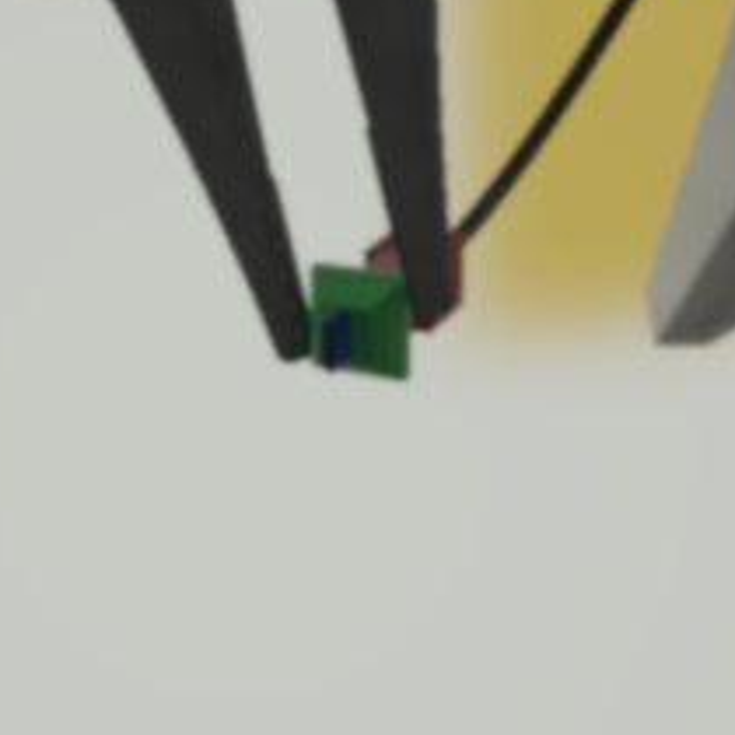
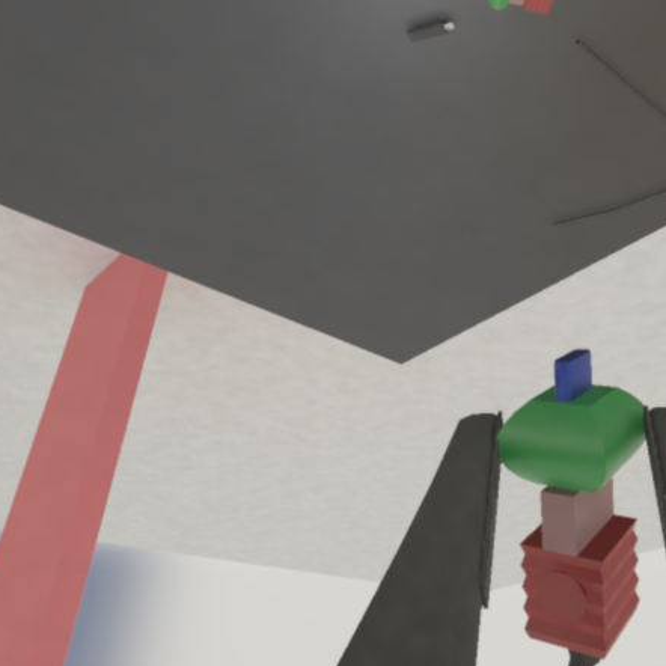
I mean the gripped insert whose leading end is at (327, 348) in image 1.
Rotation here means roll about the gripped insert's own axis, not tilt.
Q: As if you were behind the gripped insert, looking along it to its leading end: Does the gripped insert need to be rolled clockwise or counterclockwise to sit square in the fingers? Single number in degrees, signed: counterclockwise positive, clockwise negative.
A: -26

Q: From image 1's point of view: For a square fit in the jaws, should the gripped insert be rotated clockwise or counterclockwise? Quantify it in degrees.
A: counterclockwise, 26°
